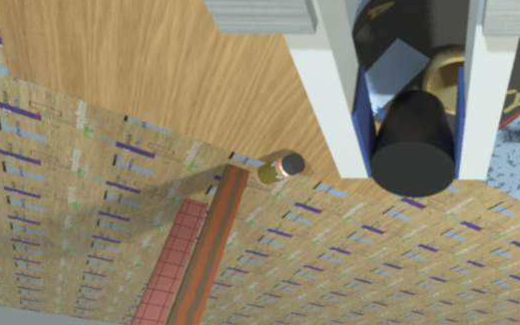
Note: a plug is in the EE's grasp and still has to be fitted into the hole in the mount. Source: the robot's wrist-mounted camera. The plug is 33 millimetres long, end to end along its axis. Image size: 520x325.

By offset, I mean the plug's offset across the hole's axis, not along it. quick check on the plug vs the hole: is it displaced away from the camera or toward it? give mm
away from the camera, 3 mm
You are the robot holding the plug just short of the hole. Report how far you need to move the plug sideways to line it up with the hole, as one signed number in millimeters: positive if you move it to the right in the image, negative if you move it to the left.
+18 mm
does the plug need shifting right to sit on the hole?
yes
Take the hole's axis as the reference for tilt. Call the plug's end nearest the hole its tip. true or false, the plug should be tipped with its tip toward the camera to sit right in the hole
true
